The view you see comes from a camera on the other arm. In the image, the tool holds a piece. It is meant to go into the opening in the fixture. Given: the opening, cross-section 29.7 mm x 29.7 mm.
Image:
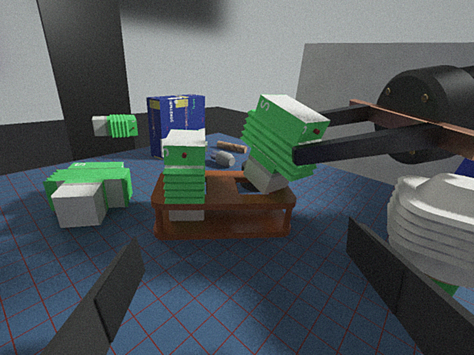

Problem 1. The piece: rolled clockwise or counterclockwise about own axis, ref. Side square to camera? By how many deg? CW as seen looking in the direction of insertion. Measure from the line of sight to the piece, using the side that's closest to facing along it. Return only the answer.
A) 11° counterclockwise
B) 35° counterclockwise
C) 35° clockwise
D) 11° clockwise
C

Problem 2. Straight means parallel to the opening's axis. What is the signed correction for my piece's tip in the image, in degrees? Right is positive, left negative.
12°

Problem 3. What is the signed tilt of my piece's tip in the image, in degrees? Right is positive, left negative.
-12°

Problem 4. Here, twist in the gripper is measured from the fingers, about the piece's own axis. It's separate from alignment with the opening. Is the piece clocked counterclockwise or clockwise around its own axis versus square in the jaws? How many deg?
counterclockwise, 32°

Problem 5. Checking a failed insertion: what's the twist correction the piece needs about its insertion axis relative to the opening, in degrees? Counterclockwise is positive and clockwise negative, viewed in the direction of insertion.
-31°

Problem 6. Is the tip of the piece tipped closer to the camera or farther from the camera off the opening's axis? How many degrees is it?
farther, 10°

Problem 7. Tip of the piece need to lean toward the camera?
Yes

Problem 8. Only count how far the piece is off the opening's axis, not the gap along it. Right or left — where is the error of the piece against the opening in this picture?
Right

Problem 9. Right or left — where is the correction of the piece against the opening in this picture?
Left
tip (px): (264, 181)
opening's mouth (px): (254, 185)
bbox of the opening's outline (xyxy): [234, 177, 276, 193]
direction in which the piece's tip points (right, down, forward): [-0.25, 0.78, 0.58]
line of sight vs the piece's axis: 56°
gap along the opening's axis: 4 mm
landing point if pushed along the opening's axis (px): (263, 185)
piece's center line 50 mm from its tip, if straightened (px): (272, 120)
